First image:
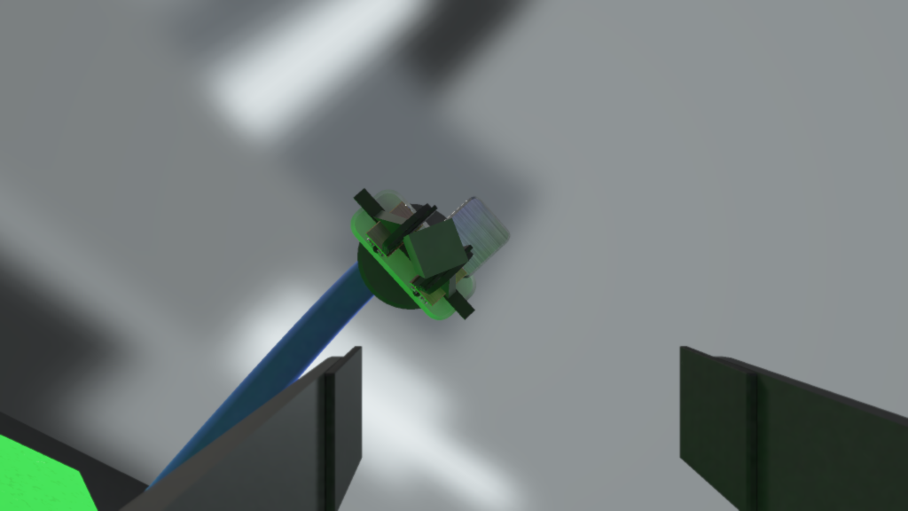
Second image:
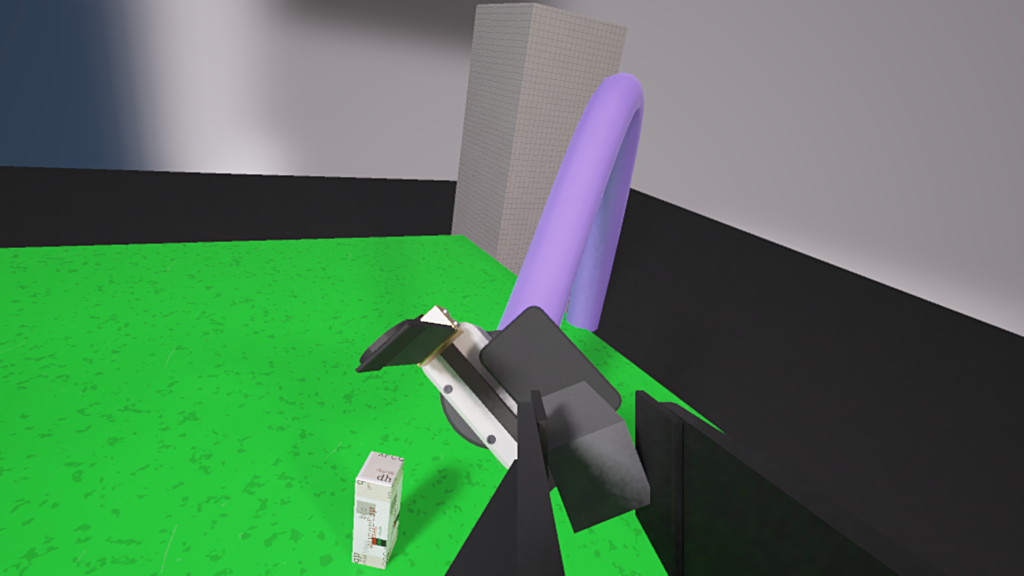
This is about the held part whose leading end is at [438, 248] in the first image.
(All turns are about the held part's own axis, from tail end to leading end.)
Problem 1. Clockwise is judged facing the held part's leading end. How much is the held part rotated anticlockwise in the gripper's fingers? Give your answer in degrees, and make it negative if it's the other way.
-21

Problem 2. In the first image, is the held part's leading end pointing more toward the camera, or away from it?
toward
